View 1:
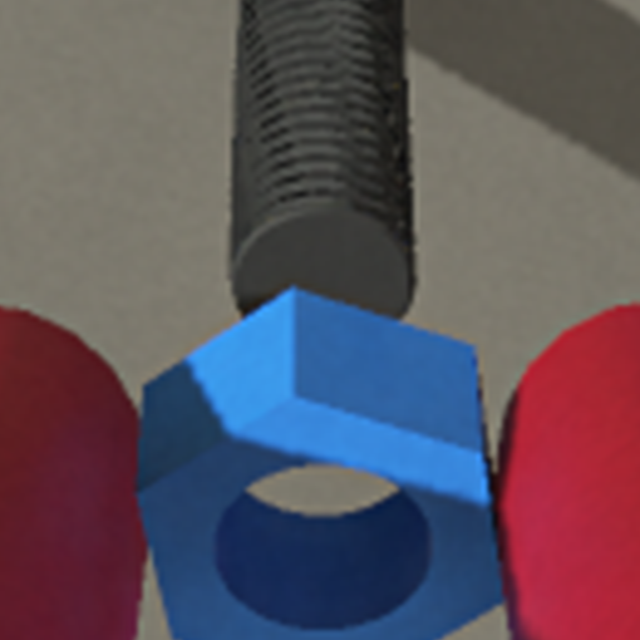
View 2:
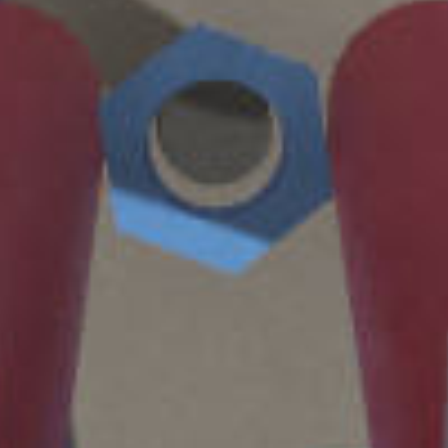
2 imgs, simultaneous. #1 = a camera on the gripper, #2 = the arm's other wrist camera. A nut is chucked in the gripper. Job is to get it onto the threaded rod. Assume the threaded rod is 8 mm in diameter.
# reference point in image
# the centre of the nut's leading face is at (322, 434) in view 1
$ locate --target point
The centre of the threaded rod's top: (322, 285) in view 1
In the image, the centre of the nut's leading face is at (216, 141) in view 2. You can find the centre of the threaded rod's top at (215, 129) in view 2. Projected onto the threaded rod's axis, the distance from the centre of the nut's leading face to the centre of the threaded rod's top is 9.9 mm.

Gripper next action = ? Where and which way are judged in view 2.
It's lined up and straight, so push it straight on.
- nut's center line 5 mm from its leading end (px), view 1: (323, 518)
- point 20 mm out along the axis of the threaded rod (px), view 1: (325, 610)
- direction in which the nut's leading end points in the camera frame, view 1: [-0.03, -0.65, 0.76]
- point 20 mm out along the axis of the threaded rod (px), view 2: (215, 153)
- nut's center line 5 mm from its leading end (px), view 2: (216, 147)
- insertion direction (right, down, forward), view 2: [-0.03, -0.07, 1.00]
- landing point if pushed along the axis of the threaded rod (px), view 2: (216, 130)
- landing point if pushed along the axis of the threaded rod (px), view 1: (321, 284)
